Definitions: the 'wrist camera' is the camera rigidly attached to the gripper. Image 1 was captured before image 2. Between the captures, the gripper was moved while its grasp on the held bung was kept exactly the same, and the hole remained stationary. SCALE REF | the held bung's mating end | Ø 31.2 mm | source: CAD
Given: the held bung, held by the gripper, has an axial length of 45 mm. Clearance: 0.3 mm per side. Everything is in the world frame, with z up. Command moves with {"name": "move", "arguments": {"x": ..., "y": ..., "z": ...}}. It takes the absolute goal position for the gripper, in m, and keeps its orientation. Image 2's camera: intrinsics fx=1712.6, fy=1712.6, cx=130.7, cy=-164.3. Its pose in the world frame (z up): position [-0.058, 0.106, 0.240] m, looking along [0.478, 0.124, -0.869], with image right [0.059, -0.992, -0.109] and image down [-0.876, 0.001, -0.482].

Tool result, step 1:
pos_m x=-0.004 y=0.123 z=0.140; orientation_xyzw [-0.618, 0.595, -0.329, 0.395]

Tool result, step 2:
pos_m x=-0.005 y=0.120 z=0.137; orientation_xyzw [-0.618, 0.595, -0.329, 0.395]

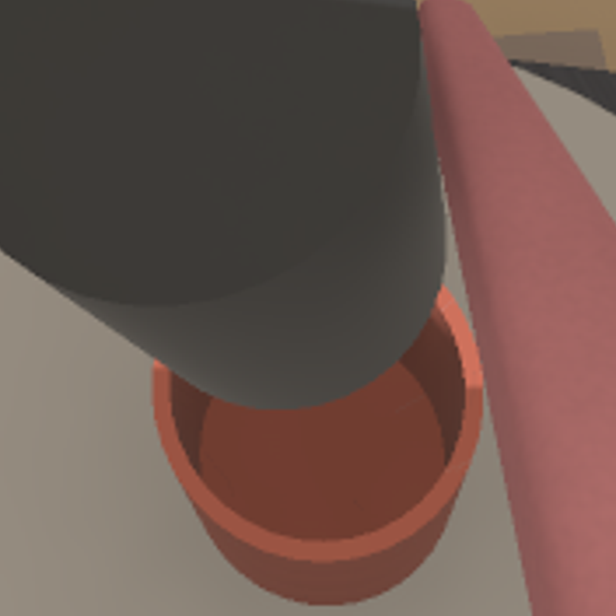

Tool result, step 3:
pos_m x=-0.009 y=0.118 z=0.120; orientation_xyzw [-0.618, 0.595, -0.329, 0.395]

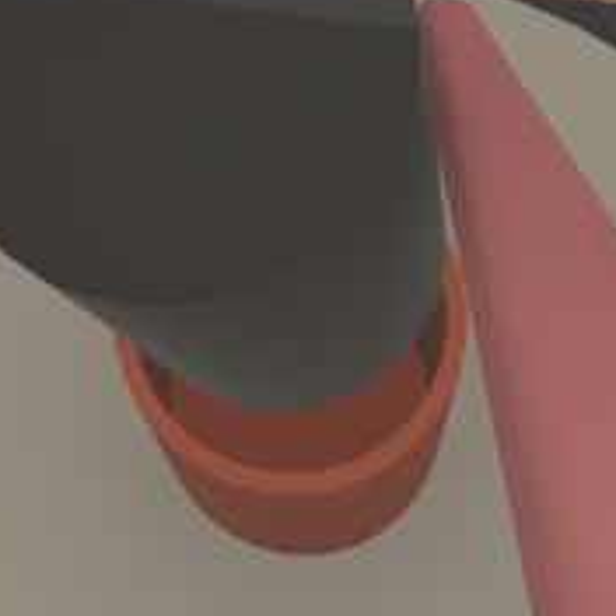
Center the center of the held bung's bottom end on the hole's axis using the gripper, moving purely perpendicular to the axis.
{"name": "move", "arguments": {"x": -0.009, "y": 0.118, "z": 0.120}}
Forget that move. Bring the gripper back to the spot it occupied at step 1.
{"name": "move", "arguments": {"x": -0.004, "y": 0.123, "z": 0.140}}
